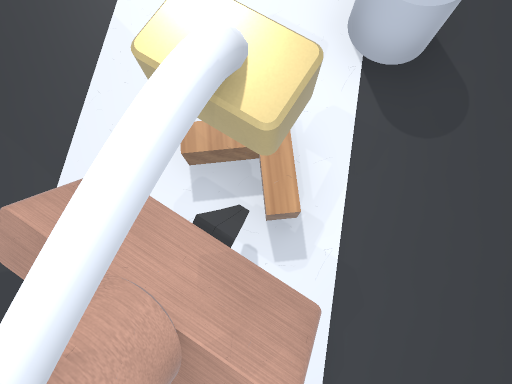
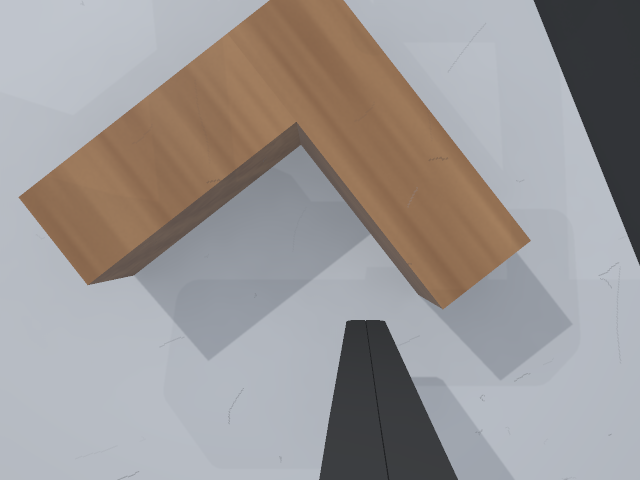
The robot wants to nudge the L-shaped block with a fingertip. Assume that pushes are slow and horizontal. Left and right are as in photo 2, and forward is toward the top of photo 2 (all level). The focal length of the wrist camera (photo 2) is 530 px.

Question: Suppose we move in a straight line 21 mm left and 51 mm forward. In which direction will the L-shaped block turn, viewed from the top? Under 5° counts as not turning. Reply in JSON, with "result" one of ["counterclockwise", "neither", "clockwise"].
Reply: {"result": "neither"}
